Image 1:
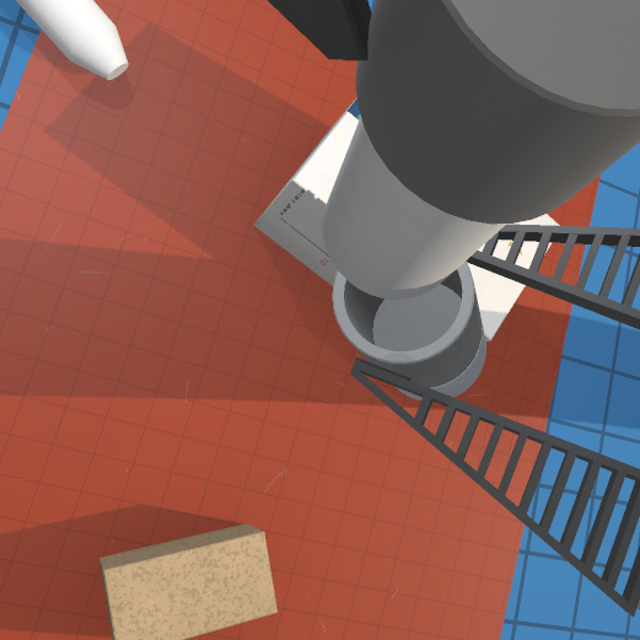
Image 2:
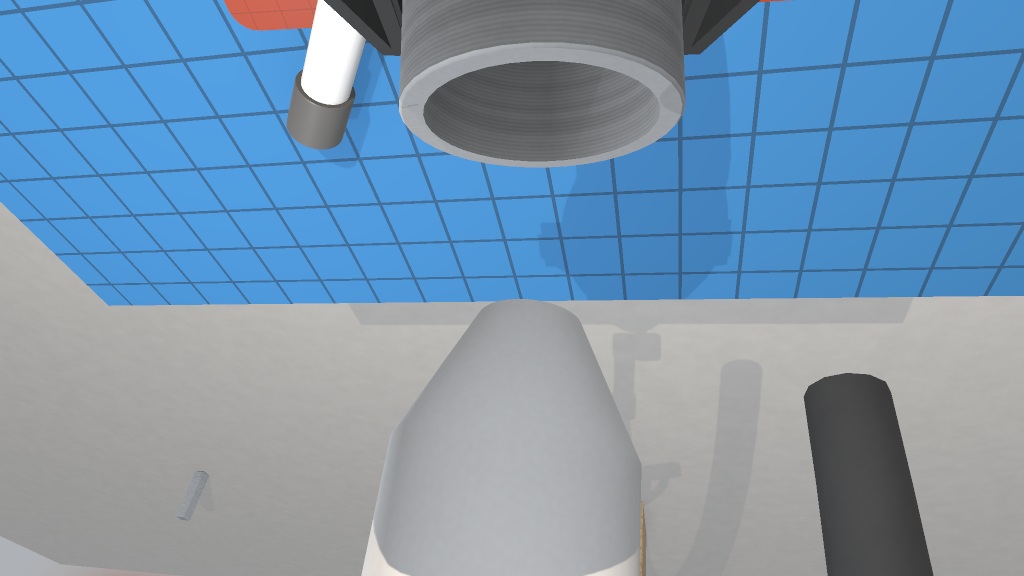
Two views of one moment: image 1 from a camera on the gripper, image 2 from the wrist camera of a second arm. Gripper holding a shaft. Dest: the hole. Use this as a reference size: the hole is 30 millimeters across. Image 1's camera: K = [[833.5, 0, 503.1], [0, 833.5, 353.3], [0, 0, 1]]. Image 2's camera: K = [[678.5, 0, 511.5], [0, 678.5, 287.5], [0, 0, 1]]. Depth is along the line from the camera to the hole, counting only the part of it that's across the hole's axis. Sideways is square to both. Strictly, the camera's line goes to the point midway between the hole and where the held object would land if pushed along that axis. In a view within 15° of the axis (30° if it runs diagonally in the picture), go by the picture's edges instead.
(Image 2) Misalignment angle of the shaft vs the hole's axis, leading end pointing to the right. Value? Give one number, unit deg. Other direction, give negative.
6
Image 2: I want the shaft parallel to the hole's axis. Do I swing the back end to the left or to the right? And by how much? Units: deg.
Right, 6°
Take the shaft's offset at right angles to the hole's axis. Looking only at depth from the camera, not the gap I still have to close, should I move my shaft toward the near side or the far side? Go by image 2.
Toward the near side.
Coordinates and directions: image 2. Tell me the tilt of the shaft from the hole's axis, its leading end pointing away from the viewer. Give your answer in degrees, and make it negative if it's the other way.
19
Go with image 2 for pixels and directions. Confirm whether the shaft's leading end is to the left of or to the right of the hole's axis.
Left
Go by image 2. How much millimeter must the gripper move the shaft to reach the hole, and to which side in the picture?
1.4 mm to the right
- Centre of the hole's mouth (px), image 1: (403, 293)
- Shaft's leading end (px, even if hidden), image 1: (378, 253)
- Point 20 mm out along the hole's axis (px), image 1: (390, 270)
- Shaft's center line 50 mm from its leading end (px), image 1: (433, 174)
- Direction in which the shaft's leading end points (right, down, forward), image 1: [-0.32, 0.15, 0.94]
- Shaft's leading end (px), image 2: (529, 324)
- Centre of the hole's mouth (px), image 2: (540, 119)
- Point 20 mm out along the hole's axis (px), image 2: (541, 272)
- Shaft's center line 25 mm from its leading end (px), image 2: (506, 531)
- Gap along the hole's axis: 26.0 mm
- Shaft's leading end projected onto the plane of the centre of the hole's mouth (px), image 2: (529, 128)
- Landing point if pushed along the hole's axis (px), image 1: (395, 284)
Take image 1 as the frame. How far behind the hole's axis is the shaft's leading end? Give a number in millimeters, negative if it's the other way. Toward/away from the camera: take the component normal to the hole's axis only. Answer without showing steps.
2.9
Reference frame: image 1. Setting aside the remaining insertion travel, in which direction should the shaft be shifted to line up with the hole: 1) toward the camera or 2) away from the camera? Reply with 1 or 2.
1
